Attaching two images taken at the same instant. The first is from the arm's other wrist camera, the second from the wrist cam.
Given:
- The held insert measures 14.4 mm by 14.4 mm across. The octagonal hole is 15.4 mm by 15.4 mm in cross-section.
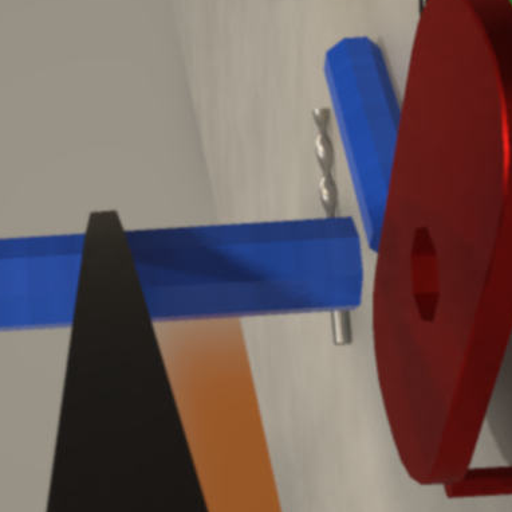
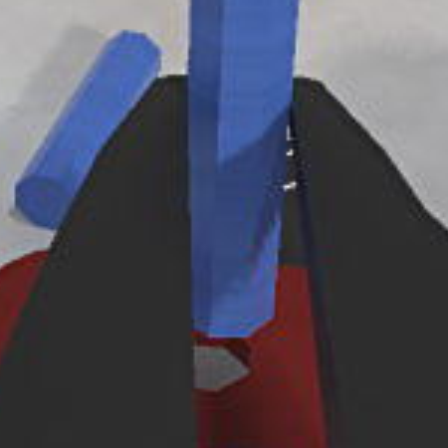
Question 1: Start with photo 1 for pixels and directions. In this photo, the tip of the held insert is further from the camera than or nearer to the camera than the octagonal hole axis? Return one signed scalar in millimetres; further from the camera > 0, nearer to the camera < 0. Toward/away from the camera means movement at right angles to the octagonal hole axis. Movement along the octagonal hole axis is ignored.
-2
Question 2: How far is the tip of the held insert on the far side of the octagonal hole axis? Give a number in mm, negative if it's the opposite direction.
-2
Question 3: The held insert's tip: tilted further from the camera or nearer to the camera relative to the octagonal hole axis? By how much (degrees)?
1 degree nearer
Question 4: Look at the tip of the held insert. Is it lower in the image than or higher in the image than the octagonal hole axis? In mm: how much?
2 mm higher
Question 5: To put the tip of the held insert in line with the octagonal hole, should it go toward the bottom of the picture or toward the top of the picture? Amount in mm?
2 mm down
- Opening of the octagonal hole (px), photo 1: [424, 274]
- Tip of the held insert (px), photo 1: [352, 263]
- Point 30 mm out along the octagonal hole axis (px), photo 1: [241, 285]
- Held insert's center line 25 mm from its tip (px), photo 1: [198, 273]
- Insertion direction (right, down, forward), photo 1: [1.00, -0.06, -0.02]
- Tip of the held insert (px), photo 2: [226, 305]
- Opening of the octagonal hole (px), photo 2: [203, 355]
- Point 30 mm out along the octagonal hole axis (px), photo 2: [210, 217]
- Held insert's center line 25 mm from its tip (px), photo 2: [233, 182]
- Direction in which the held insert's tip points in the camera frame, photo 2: [-0.05, 0.84, 0.54]
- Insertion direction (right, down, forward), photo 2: [-0.05, 0.84, 0.55]
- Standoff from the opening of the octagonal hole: 12 mm
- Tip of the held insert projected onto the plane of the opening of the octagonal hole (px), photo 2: [223, 357]
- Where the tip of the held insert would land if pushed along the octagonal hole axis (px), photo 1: [427, 259]
